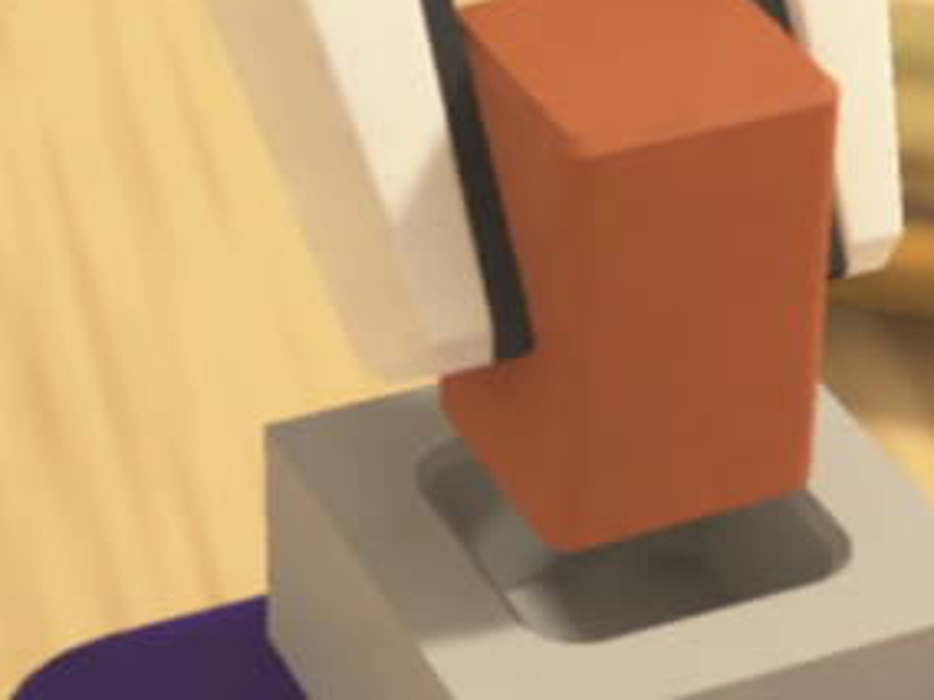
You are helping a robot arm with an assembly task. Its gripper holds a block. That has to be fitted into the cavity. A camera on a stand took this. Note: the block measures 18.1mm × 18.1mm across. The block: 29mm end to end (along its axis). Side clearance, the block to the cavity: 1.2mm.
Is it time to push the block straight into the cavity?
Yes. It's lined up and straight, so push it straight in.

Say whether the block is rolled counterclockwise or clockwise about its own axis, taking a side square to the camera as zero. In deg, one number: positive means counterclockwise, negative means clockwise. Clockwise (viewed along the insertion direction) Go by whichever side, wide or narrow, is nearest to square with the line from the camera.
28

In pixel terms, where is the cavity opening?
[630, 509]

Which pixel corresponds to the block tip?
[621, 449]

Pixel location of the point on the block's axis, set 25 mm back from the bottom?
[636, 99]

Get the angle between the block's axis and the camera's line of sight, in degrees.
54°

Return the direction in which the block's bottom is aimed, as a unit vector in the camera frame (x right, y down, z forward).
[0.00, 0.83, 0.56]

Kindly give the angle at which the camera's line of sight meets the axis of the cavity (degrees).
54°

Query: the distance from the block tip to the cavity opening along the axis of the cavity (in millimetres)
4.7 mm

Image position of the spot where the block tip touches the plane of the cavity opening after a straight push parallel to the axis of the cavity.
[619, 511]
